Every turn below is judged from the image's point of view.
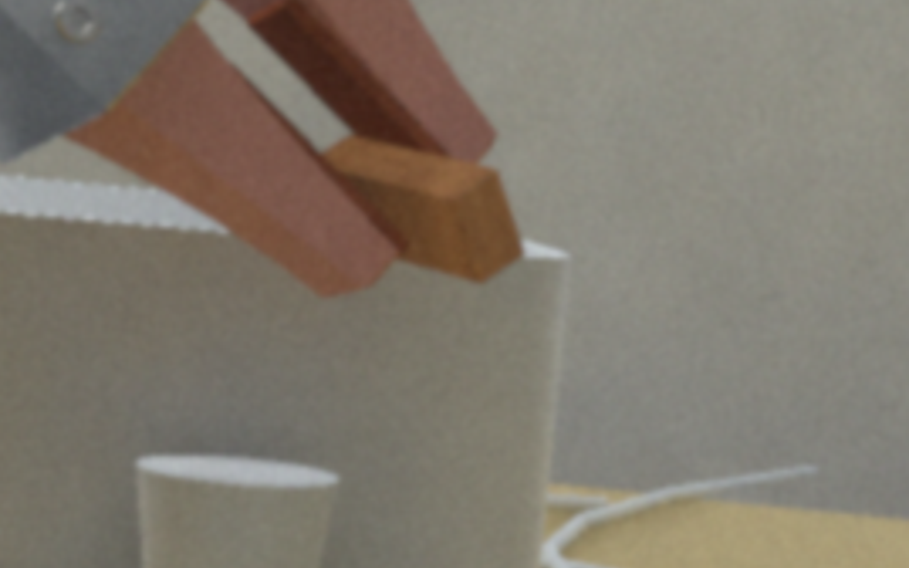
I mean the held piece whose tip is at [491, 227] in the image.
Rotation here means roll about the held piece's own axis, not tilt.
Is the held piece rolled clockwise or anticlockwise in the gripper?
clockwise
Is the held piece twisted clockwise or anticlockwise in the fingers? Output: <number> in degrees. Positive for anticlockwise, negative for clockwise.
-16.6
